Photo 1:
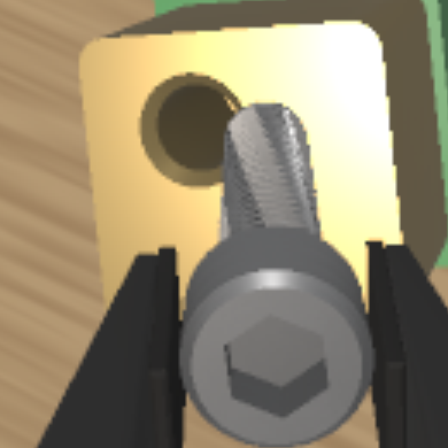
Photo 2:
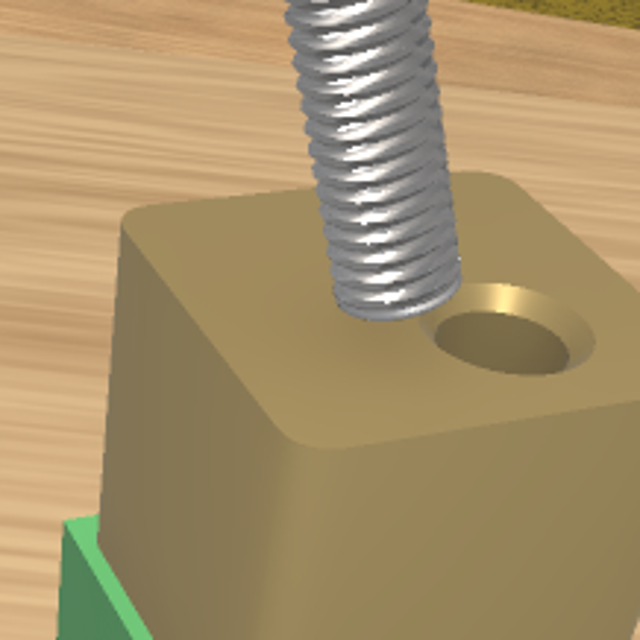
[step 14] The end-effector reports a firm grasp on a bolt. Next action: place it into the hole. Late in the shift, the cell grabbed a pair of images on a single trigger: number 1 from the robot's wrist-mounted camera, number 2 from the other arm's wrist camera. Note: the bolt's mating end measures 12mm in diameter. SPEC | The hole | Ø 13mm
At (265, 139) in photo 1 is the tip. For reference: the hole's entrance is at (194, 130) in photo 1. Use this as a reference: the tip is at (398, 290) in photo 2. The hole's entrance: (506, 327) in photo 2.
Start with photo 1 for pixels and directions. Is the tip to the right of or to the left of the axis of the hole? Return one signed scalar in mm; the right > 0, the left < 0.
+12.3
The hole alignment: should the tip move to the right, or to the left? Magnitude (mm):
Left, 12.3 mm
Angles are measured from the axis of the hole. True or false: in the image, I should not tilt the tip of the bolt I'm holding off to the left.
True
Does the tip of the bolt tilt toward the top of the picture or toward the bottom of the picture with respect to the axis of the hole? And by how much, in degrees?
Up, 7°
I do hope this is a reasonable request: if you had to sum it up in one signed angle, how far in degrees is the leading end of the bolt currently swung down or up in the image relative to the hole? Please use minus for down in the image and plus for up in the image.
+7°
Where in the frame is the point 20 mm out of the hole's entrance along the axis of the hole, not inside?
(146, 162)
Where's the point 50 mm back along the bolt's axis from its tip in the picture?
(273, 306)
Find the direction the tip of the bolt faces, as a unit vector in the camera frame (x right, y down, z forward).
[0.03, -0.19, 0.98]
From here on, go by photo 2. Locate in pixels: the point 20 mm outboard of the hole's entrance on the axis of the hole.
(556, 126)
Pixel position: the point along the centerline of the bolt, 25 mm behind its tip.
(357, 18)
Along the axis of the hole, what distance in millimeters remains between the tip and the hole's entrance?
5.1 mm
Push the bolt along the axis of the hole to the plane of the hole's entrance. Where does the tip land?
(389, 339)
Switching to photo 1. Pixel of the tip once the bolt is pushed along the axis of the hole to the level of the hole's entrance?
(275, 132)
